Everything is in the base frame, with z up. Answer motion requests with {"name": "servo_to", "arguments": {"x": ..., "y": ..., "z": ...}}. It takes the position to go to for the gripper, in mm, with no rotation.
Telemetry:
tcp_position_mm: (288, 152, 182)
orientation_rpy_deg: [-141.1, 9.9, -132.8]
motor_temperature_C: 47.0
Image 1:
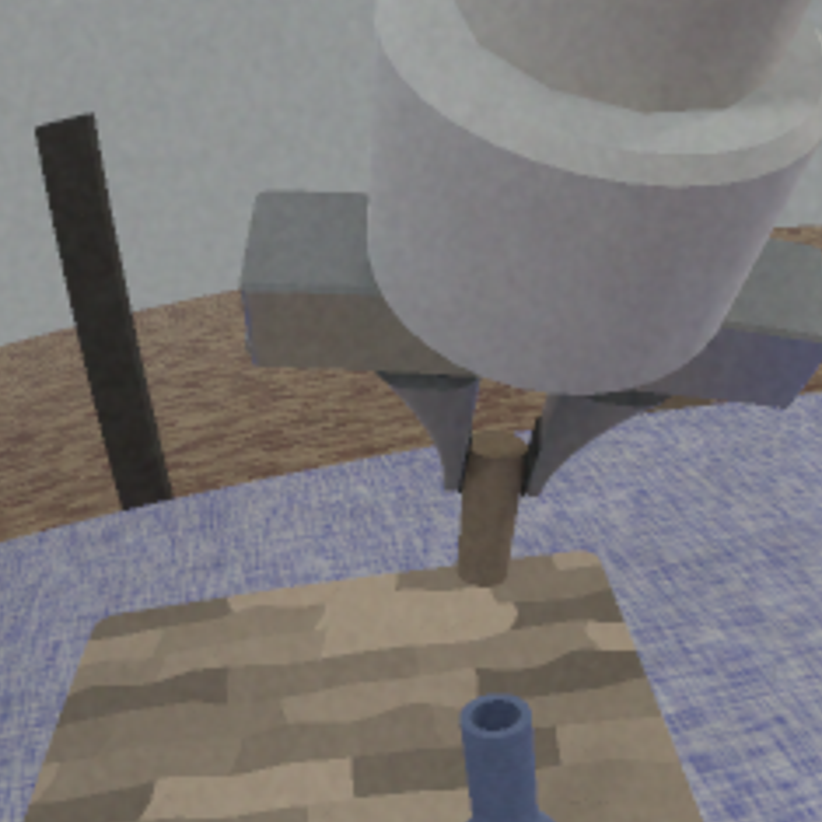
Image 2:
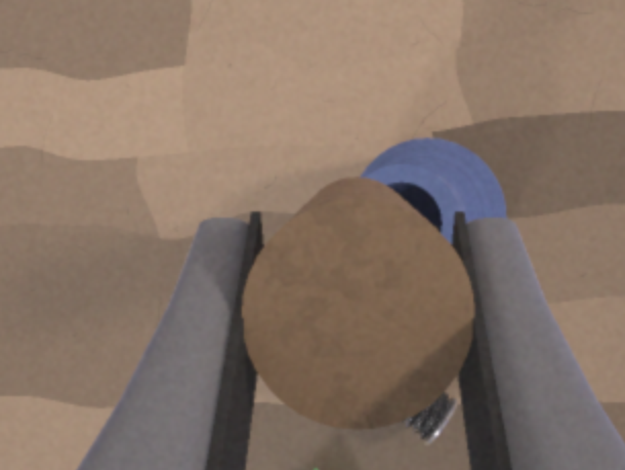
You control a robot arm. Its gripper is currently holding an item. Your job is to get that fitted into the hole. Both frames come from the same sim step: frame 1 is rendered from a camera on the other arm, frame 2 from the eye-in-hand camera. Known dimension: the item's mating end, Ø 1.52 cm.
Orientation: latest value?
[-141.1, 9.9, -132.8]
